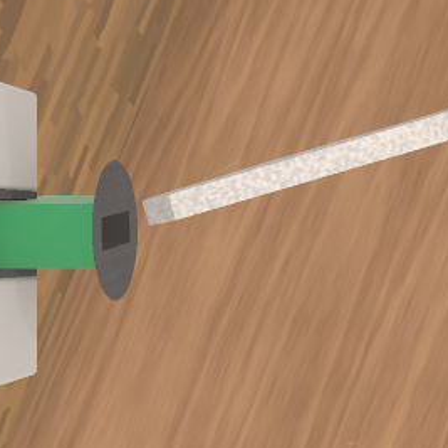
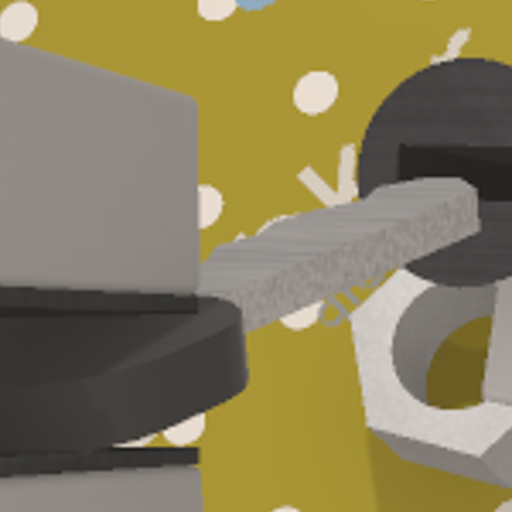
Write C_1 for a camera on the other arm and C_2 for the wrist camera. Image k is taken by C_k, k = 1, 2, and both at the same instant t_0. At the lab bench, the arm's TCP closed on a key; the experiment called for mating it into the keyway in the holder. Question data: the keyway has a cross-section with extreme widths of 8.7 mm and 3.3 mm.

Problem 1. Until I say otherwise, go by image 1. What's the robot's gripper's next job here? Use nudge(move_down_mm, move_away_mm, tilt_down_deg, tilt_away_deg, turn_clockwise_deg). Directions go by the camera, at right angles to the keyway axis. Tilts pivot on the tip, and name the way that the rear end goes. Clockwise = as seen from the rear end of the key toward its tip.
nudge(1.7, 0.1, 16, -9, 2)
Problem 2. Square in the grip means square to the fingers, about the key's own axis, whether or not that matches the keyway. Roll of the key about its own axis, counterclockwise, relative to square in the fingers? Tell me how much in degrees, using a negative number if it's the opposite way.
-3.6
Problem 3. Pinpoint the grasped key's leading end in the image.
(147, 212)
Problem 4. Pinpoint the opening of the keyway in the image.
(115, 230)
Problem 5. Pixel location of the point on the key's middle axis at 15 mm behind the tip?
(295, 168)
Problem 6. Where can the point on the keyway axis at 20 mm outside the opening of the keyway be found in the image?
(316, 229)
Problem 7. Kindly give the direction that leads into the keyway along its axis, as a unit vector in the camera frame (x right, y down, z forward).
[-0.92, 0.00, 0.39]
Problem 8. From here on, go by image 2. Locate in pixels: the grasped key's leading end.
(444, 198)
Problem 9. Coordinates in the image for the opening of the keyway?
(465, 172)
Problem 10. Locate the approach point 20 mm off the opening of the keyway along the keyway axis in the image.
(348, 152)
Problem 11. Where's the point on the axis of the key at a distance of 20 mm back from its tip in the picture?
(262, 273)
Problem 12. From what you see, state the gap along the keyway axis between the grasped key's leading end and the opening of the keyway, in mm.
3 mm
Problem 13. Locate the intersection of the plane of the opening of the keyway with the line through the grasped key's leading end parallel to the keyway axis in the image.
(462, 201)
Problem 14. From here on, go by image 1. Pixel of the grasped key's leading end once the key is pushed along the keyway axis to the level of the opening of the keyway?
(115, 212)
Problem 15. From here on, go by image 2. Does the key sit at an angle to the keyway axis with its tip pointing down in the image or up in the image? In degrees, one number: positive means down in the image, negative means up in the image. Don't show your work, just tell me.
-16.1
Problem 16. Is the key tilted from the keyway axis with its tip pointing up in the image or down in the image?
up
